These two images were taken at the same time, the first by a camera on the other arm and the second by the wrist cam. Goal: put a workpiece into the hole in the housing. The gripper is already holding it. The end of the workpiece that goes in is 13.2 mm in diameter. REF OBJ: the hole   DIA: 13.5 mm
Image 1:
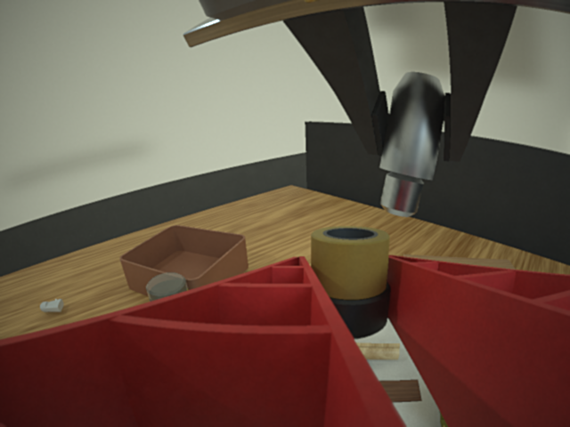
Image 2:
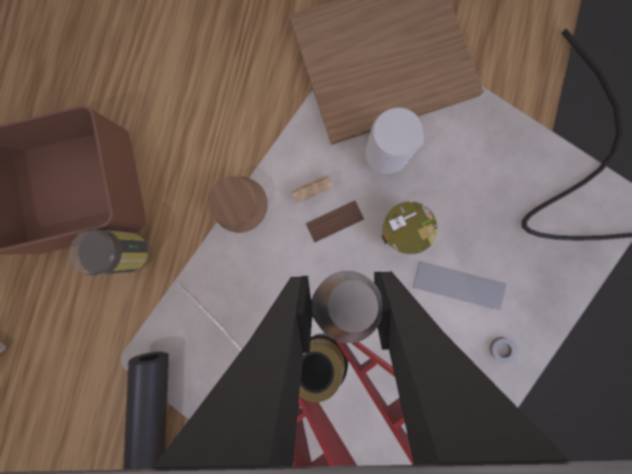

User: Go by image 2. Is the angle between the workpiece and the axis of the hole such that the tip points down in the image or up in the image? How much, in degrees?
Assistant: 0 deg
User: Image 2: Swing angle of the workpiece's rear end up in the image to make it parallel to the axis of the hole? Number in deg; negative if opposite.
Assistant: 0
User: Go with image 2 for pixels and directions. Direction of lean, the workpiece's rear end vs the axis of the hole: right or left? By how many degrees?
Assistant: Right, 12 deg
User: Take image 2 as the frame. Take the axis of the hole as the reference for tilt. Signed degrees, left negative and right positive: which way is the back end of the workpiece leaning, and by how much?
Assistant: +12°
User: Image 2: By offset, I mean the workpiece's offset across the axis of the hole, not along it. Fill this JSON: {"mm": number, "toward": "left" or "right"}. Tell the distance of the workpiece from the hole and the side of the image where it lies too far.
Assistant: {"mm": 7.3, "toward": "right"}
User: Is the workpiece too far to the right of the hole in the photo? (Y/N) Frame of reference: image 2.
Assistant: Y
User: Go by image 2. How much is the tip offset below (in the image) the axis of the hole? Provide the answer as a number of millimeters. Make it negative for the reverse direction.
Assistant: -25.9
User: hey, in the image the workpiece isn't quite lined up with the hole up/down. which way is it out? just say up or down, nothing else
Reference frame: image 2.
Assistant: up
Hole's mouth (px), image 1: (350, 233)
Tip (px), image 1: (397, 212)
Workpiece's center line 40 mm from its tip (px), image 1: (419, 98)
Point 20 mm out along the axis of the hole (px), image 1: (351, 160)
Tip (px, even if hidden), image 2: (332, 305)
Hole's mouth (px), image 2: (315, 372)
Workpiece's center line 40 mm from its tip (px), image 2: (348, 305)
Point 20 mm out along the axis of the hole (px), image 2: (305, 386)
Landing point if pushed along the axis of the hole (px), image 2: (332, 305)
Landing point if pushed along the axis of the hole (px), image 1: (397, 220)
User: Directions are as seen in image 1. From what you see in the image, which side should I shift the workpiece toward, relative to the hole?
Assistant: The left
